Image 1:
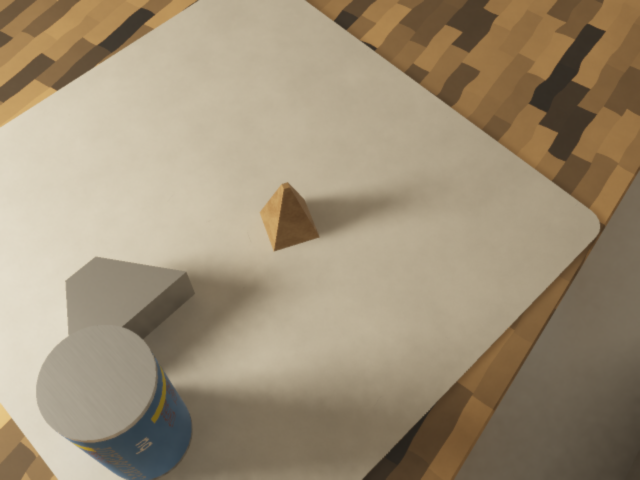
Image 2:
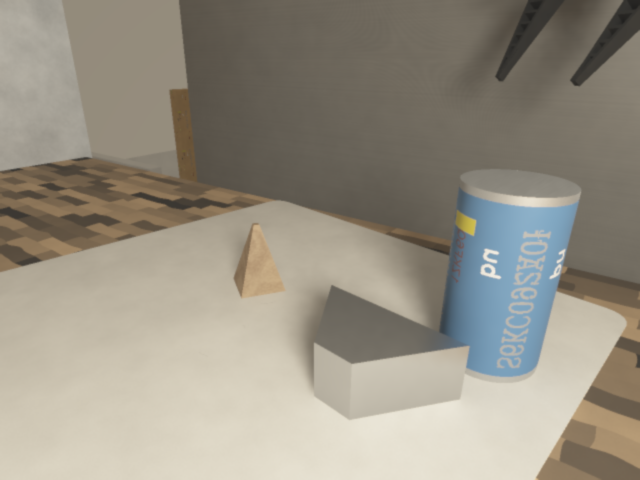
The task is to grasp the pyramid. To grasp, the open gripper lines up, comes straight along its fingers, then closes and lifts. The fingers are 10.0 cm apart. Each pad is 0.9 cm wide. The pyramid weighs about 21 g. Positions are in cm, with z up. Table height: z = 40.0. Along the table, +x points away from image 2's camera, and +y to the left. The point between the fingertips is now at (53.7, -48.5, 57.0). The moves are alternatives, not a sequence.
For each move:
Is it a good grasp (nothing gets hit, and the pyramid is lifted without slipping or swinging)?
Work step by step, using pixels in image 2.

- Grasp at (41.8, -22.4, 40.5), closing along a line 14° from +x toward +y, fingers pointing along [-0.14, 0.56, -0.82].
Open fingertips: (279, 244) and (298, 289)
Their height above the table: 0.5 cm
Way in: clear.
Between the pads: nothing. They close 1.3 cm to the side of it.
Answer: No.

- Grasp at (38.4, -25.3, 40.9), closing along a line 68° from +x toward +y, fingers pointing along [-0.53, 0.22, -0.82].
Open fingertips: (267, 267) and (371, 288)
Their height above the table: 0.9 cm
Way in: a finger hits the pyramid at (267, 258).
Answer: No.
